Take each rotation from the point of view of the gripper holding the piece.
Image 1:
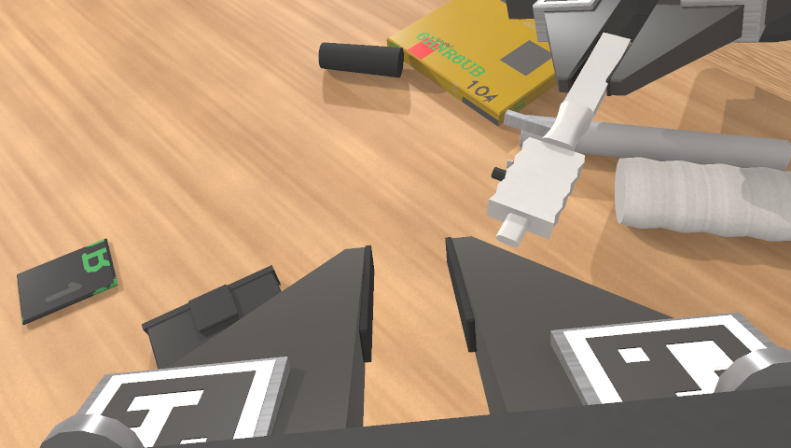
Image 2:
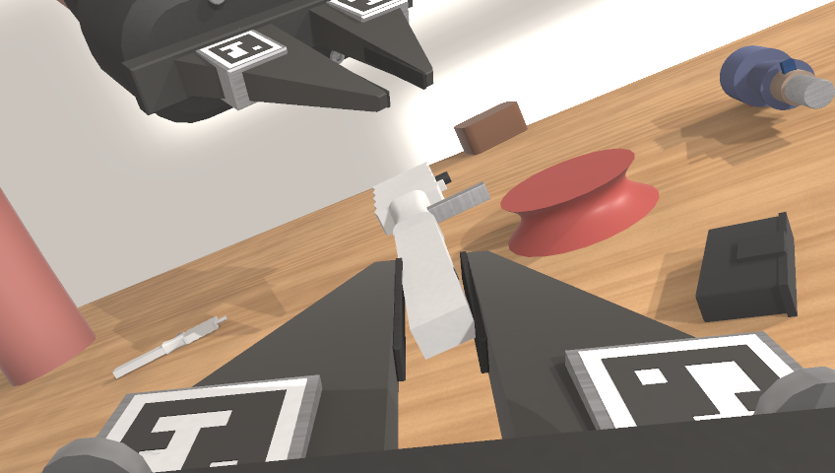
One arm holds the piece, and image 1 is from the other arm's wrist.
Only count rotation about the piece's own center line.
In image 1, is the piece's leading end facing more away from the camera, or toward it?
Toward

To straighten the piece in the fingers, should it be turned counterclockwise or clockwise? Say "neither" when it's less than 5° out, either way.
Clockwise
